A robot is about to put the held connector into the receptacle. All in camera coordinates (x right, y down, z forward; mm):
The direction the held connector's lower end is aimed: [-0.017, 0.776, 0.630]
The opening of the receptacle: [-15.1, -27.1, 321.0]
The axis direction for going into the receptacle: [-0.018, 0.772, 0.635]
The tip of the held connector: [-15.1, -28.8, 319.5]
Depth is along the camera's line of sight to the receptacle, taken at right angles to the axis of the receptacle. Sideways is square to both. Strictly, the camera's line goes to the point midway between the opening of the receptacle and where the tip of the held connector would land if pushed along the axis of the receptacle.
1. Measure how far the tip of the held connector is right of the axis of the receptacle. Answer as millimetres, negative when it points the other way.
-0.1

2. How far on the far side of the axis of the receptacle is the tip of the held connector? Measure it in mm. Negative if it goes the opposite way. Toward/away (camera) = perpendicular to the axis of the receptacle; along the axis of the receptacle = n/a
-0.1

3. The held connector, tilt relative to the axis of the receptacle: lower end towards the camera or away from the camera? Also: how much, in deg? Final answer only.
0°
